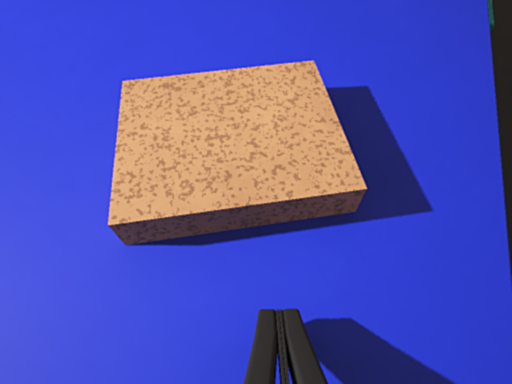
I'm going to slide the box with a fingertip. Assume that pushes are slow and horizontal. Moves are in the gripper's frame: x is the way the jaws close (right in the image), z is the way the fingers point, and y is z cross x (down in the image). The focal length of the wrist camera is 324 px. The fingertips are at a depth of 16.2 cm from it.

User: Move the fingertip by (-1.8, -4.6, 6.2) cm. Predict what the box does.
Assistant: It slides along with almost no turn.

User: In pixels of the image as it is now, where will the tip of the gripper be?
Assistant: (245, 189)

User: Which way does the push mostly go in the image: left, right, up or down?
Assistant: up

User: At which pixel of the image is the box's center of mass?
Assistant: (230, 141)

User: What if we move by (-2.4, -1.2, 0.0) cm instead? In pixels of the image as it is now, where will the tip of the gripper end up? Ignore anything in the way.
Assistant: (229, 299)

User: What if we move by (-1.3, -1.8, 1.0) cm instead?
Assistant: (253, 276)

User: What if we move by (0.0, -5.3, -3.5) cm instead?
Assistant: (287, 266)

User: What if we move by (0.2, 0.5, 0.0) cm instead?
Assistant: (282, 326)
